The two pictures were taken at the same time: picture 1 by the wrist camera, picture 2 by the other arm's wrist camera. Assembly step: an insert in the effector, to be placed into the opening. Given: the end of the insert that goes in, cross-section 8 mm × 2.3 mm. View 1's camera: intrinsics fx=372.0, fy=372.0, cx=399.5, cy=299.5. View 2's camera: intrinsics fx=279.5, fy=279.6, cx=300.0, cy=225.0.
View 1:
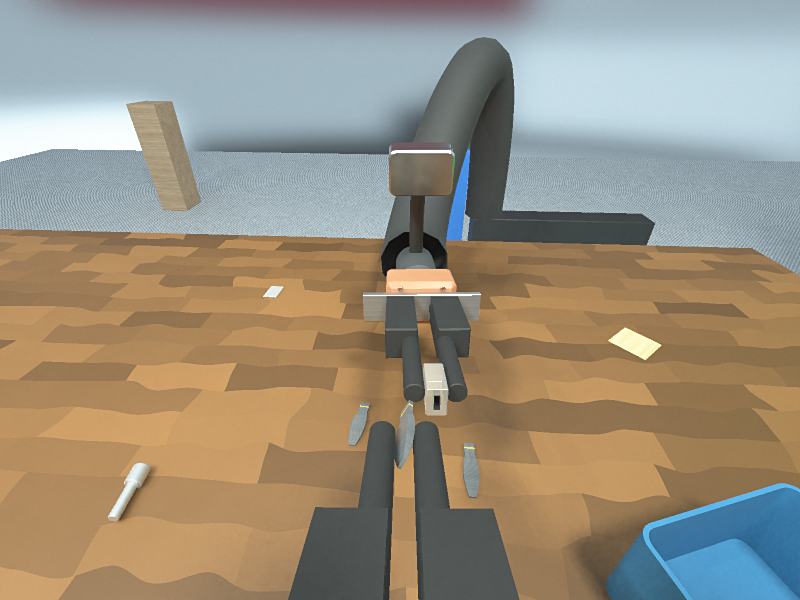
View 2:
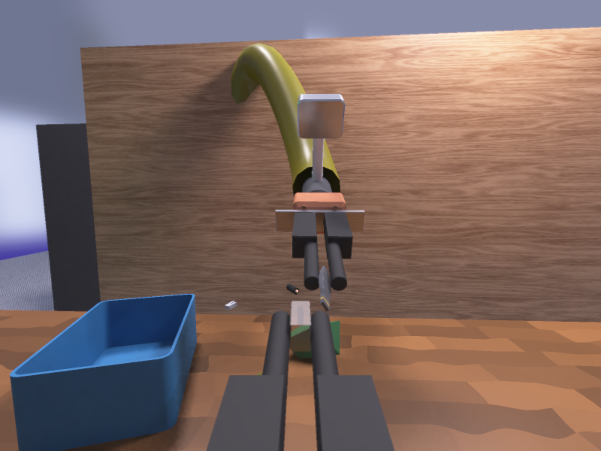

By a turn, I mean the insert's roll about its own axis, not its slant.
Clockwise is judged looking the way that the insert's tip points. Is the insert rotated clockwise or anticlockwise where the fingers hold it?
Clockwise
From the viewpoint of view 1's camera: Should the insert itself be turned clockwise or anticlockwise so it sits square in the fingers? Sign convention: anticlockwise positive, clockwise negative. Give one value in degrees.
+30.8
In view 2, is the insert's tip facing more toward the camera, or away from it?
Toward
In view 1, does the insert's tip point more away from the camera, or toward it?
Away
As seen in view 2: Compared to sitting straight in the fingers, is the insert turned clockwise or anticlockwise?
Anticlockwise
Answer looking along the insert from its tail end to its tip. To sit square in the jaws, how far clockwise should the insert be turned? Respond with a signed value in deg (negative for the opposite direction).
-30.8
